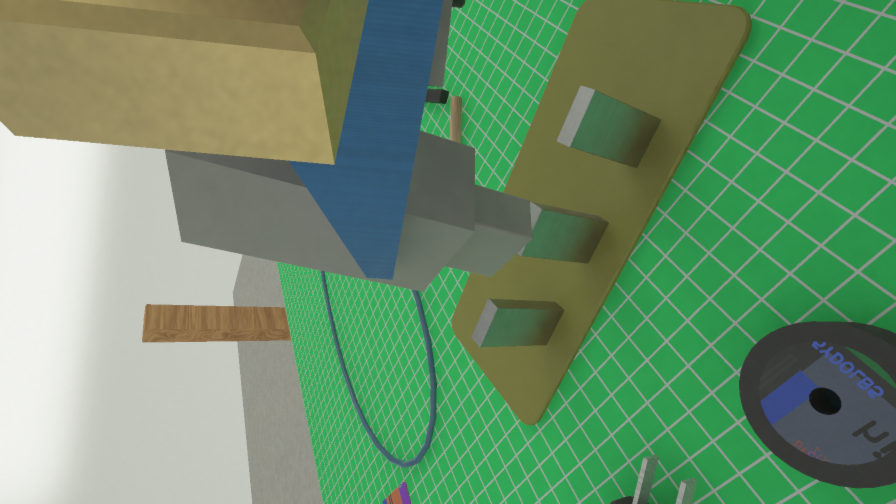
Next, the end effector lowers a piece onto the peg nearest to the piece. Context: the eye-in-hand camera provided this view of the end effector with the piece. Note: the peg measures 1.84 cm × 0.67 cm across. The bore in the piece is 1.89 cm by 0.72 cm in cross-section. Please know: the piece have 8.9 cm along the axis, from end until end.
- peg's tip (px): x=525, y=229
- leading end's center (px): x=509, y=240
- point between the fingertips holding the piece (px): x=387, y=218
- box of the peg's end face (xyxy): [510, 201, 542, 256]
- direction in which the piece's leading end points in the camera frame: [0.93, 0.22, 0.31]
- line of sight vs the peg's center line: 47°
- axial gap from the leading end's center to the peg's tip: 17.1 mm
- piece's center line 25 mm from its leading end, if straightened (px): x=442, y=231
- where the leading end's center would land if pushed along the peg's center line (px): x=548, y=245
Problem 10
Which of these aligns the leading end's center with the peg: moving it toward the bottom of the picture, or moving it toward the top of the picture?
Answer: up
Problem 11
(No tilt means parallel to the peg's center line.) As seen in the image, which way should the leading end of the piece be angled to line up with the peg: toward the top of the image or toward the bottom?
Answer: top
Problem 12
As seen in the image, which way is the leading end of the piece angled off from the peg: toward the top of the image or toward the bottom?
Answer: bottom
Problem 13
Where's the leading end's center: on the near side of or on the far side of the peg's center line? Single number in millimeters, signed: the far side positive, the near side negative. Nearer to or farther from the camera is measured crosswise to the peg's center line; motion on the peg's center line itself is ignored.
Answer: -12.2
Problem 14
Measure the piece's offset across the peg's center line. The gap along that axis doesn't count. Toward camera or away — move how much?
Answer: 12.2 mm away from the camera.
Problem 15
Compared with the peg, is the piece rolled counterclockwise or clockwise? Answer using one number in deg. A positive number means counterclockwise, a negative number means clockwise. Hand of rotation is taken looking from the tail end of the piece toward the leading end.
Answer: -35
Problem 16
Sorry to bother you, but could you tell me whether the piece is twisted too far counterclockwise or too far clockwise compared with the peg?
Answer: Clockwise
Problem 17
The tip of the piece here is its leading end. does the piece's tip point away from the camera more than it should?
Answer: no
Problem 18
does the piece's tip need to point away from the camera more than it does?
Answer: yes
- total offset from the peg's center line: 13.0 mm
